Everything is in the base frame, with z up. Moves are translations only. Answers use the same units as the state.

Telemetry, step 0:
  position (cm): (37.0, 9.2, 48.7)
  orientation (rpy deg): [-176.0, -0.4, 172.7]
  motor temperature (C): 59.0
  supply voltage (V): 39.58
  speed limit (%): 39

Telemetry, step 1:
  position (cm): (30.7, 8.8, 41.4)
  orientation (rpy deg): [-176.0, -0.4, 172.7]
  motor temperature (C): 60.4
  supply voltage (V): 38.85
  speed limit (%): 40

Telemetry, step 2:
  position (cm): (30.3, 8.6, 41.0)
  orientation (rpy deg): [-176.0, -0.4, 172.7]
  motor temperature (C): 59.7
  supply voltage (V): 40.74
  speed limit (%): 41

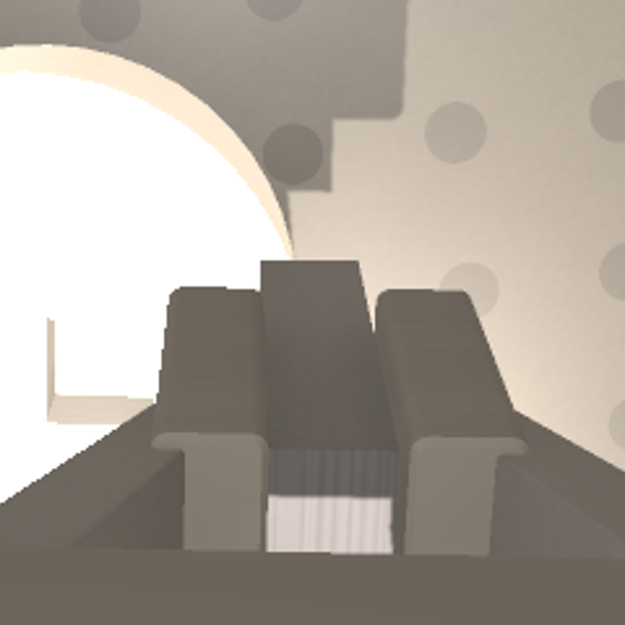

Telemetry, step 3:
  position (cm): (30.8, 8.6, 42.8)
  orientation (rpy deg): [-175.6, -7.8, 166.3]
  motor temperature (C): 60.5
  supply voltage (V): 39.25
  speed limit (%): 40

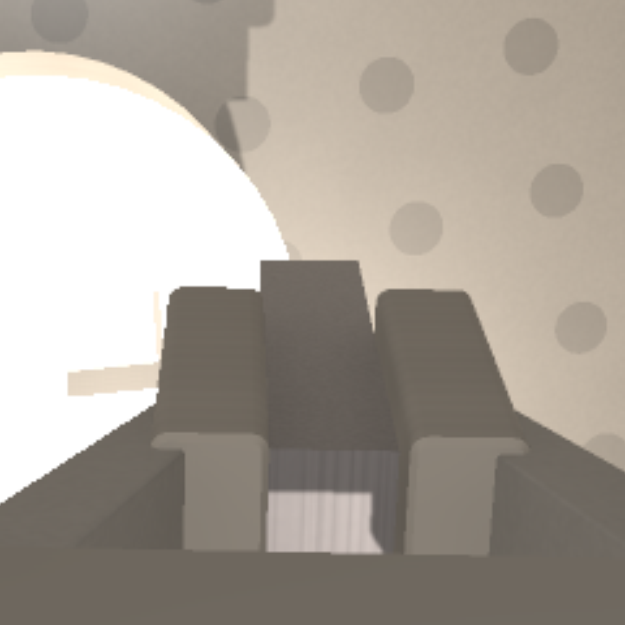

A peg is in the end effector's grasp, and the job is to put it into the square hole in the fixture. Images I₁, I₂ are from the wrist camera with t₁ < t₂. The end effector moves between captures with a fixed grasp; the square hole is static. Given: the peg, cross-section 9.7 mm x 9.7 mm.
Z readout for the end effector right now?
42.8 cm
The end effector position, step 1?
(30.7, 8.8, 41.4)
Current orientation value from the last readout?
[-175.6, -7.8, 166.3]
